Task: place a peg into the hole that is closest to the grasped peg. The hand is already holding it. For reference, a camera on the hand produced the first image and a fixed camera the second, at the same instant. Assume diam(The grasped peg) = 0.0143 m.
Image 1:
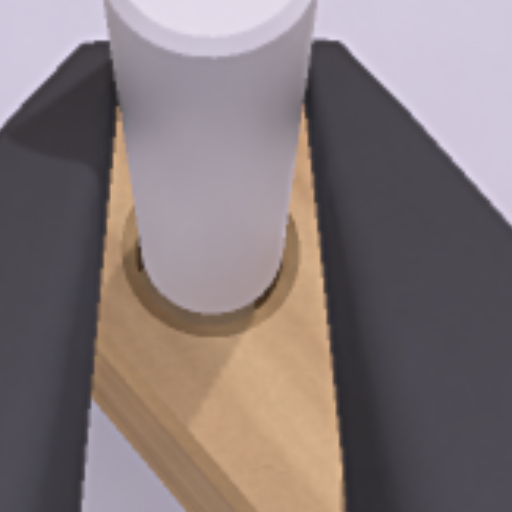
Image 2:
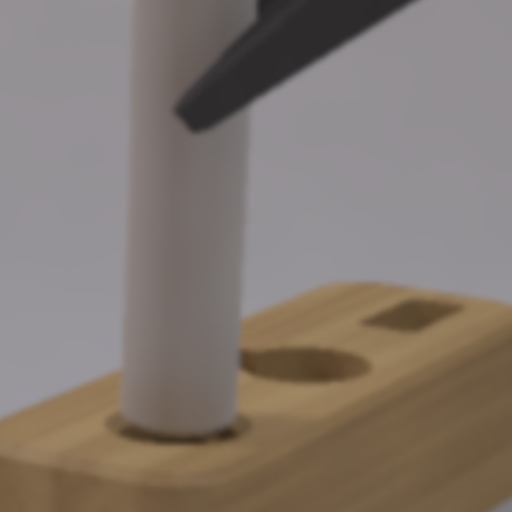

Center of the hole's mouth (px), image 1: (211, 248)
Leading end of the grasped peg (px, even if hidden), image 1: (212, 246)
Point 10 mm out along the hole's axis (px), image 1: (220, 219)
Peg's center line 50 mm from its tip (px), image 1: (211, 50)
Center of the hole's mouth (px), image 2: (178, 423)
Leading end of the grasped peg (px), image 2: (178, 417)
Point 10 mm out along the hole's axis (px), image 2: (179, 345)
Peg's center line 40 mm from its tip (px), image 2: (190, 103)
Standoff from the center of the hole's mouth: 0.07 cm
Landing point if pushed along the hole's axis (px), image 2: (178, 423)
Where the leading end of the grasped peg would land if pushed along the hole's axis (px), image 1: (211, 248)
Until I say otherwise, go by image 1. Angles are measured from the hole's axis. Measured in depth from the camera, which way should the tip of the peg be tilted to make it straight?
Toward the camera
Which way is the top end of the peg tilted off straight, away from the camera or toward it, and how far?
Toward the camera, 2 degrees
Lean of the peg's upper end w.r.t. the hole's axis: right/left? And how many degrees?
Left, 5 deg
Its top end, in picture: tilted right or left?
left
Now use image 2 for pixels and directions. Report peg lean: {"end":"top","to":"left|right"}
{"end":"top","to":"right"}
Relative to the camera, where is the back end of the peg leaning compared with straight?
Toward the camera
